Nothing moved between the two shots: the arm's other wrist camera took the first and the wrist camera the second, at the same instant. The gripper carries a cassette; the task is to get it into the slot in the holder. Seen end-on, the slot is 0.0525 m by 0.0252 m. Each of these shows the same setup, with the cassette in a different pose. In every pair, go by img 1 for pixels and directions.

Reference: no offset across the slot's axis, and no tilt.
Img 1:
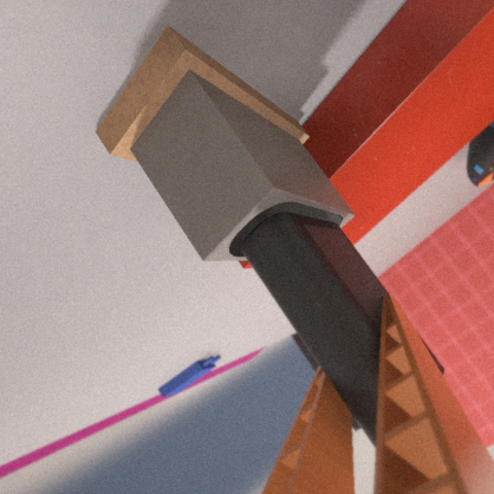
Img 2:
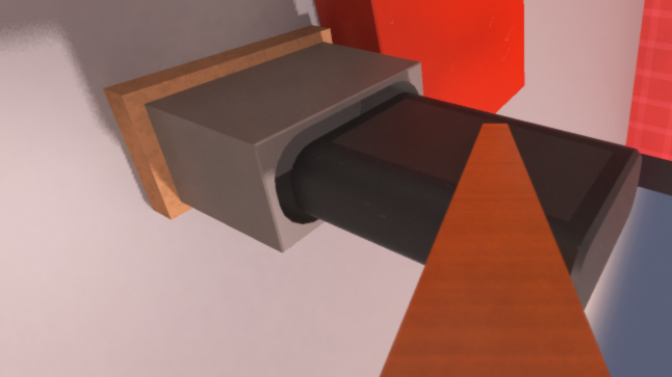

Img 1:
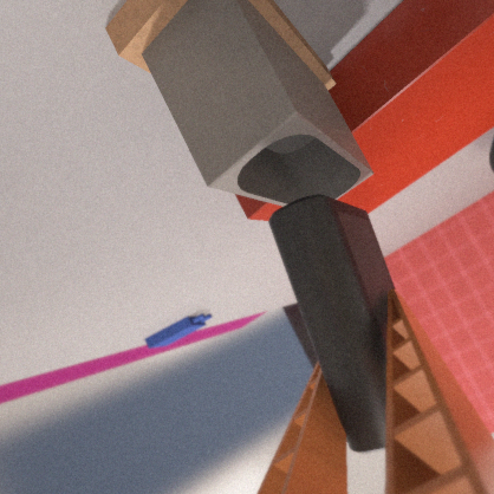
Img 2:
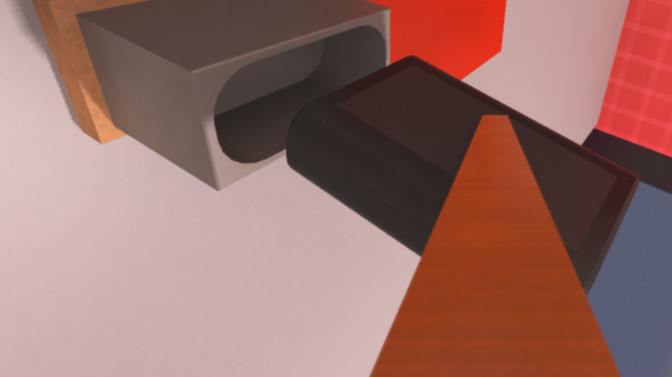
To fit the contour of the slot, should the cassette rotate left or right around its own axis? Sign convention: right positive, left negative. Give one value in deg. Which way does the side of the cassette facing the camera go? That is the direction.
0
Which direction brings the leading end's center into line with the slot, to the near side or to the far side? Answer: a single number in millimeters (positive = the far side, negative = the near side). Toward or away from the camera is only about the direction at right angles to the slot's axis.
-4.5
